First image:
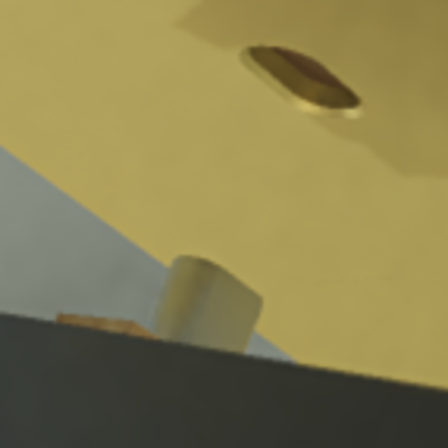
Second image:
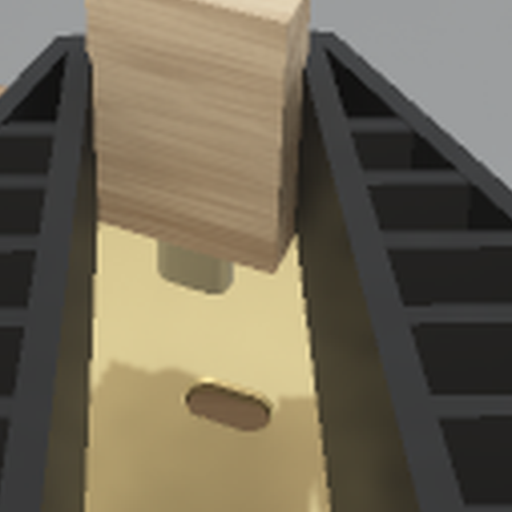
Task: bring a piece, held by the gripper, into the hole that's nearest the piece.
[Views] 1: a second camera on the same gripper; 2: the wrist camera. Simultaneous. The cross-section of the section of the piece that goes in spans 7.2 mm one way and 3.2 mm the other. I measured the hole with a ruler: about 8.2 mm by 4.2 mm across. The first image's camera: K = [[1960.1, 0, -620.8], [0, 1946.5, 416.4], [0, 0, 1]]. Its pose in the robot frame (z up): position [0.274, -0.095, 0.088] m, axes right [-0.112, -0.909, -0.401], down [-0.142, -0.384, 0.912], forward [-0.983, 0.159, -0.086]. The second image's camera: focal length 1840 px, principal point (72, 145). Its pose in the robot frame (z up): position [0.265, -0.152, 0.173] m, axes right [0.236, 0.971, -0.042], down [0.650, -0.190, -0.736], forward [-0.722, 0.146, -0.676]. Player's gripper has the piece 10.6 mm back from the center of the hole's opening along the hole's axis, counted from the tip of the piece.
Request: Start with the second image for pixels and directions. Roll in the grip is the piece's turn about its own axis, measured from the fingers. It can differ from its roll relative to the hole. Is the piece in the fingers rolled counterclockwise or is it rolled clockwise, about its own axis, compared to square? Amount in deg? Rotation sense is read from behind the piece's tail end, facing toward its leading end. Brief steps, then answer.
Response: Across its leading end, its midline runs from (159, 265) to (231, 287)
Square in the fingers, that would run from (156, 276) to (233, 276)
So it's rolled about 23° clockwise
So: 23° clockwise

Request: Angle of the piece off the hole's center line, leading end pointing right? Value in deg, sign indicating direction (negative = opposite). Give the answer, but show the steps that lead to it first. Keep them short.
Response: Leading end at (194, 276)
30 mm back along its center line: (196, 23)
If it were straight, that would be at (195, 22)
The difference has a component of 0.9 px right
At about 12.36 px/mm, that's 0.9 / 12.36 = 0.1 mm
Its tail end leans asin(0.1 / 30) = 0° that way
So: 0

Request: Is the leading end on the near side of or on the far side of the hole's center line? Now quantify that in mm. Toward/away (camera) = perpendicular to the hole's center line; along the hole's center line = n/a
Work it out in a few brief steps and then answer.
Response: The second image: leading end at (194, 276), hole at (227, 403)
The first image: leading end at (219, 279), hole at (303, 83)
Let g be the gap along the axis, d the offset away from the second image's camera, and s the offset to the right in the second image
s ≈ -3.2 mm
In the second image it looks 11.5 mm out along the axis: 0.63 g + 0.77 d + 0.01 s = 11.5
In the first image it looks 12.4 mm out along the axis: 0.92 g + 0.34 d - 0.19 s = 12.4
Solving: g = 10.4 mm, d = 6.4 mm
So: 6.4 mm to the far side

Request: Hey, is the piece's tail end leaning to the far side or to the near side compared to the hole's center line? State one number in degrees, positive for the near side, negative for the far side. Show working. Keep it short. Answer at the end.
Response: If it were straight, the piece would be seen about 43° from end-on
It's seen about 43° from end-on
Its tail end leans 43 - 43 = 0°
So: 0

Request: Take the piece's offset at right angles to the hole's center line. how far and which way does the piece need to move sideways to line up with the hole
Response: 3.2 mm right

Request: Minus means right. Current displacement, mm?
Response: 3.2 mm
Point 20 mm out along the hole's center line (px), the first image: (176, 395)
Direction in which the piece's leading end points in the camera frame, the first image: [0.40, -0.91, 0.09]
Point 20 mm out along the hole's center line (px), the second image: (231, 254)
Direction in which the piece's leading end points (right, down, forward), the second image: [0.04, 0.73, 0.68]
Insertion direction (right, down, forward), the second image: [0.04, 0.74, 0.68]
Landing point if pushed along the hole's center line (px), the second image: (194, 352)
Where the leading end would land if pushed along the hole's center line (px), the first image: (282, 124)

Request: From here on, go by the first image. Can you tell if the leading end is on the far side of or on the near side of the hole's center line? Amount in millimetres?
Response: 7.0 mm to the far side

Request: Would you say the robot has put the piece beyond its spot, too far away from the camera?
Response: Yes
